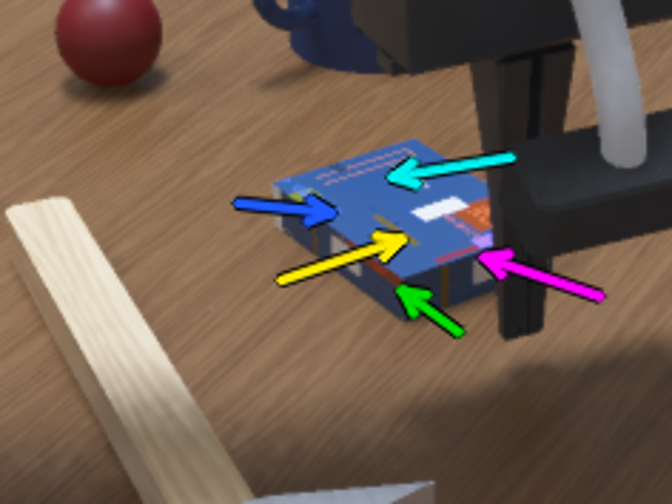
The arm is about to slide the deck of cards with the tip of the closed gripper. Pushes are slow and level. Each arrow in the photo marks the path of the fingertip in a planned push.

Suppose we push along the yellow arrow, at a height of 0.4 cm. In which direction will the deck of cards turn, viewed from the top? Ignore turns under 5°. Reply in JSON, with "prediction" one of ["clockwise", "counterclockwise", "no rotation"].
{"prediction": "no rotation"}

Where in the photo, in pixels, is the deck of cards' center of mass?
(409, 225)

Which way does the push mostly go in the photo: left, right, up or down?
right

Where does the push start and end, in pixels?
From (281, 280) to (401, 239)
